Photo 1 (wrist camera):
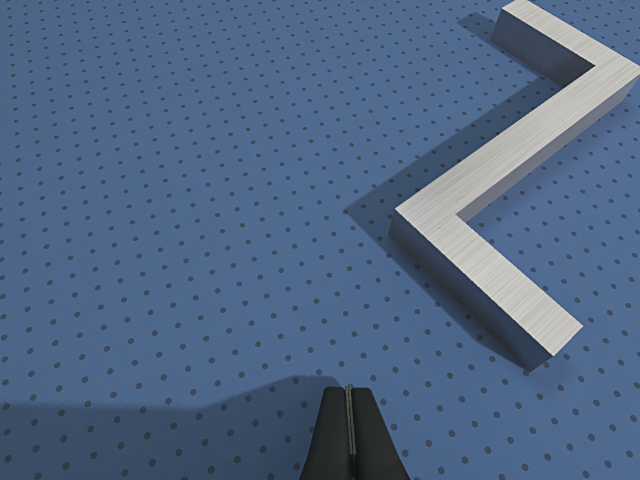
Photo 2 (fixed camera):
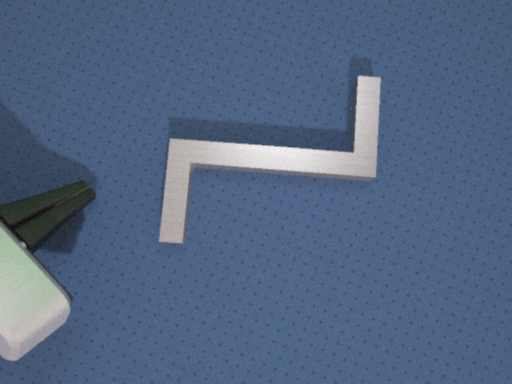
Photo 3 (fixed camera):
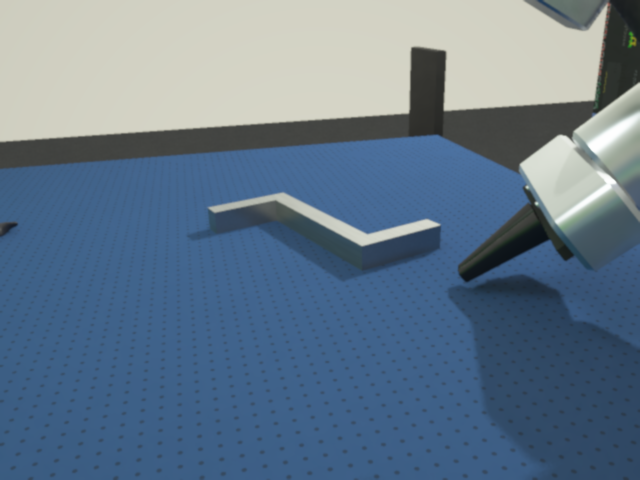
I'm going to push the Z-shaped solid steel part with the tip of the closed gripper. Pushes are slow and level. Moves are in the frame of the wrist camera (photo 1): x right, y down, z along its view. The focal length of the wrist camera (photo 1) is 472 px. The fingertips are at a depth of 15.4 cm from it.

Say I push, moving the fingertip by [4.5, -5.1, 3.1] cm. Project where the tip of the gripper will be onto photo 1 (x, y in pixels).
[456, 241]

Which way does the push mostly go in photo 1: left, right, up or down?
up

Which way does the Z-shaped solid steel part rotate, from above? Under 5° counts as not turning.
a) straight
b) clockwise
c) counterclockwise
a
